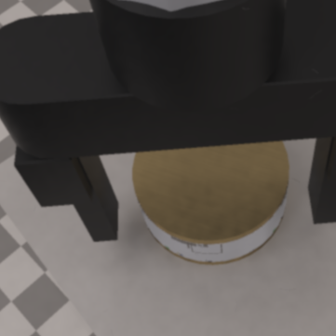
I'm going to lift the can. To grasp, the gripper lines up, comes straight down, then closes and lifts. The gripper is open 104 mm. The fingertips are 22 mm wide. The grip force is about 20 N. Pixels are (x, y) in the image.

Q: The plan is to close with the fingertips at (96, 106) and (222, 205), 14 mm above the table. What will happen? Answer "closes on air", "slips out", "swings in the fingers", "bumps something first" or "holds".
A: bumps something first
